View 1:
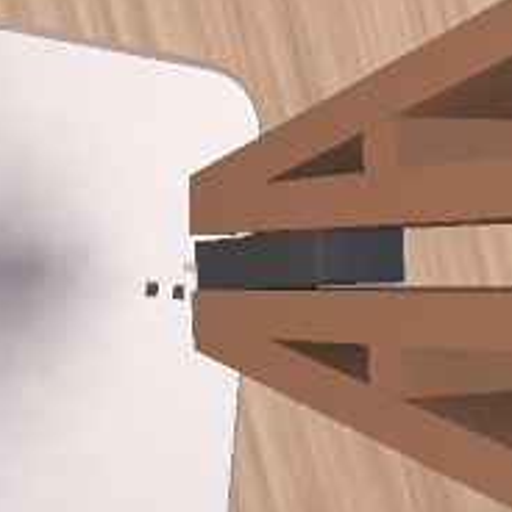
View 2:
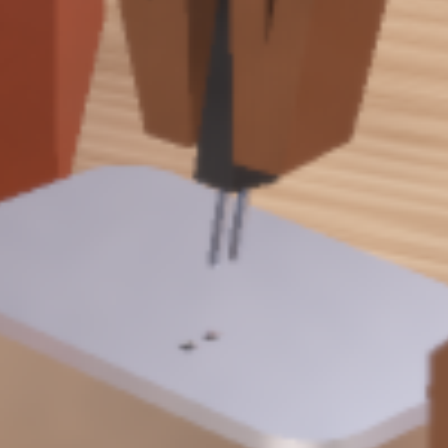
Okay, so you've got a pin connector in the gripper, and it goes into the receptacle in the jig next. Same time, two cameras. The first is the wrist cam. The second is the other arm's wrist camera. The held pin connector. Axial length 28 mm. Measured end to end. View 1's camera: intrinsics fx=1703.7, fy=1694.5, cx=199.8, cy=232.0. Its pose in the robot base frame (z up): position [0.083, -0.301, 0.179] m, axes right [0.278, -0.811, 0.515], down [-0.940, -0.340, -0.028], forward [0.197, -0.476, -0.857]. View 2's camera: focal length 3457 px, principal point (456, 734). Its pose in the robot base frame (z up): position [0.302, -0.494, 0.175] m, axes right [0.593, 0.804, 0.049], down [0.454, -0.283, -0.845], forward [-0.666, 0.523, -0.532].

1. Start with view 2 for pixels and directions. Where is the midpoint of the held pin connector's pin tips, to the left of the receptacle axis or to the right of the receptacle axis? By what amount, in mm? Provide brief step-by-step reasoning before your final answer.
Tip at (224, 263), receptacle at (199, 340)
Gap along the axis ≈ 6.7 mm
Pushed straight in, it lands at (223, 345)
Its miss has a component of 24.2 px to the right
Scale that way ≈ 13.35 px/mm
Offset = 24.2 / 13.35 = 1.8 mm
So: right, 1.8 mm
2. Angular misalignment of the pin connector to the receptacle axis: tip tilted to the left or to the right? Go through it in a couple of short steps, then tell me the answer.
Tip at (224, 263)
10 mm back along its center line: (243, 131)
If it were straight, that would be at (226, 136)
The difference has a component of 17.2 px to the right
At about 13.79 px/mm, that's 17.2 / 13.79 = 1.2 mm
Its tail end leans asin(1.2 / 10) = 7° that way, so its tip points to the left
So: left
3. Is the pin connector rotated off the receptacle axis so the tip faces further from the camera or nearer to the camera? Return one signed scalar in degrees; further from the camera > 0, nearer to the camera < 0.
-8
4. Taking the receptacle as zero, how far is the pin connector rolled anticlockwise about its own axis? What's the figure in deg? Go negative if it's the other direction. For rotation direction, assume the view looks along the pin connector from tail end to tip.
8
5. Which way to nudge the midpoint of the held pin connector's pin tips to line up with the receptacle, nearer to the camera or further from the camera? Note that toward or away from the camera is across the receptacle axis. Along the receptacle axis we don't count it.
further
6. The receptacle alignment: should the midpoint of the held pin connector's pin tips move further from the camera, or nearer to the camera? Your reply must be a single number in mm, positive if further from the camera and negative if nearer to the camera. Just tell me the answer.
0.7
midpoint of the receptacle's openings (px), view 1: (166, 290)
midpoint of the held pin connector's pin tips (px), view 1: (204, 266)
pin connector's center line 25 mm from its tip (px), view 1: (342, 256)
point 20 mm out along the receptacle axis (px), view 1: (308, 291)
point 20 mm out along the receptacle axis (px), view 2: (201, 89)
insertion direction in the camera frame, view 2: [-0.05, 0.85, 0.53]
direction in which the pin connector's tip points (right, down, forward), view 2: [-0.17, 0.90, 0.40]
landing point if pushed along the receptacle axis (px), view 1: (160, 267)
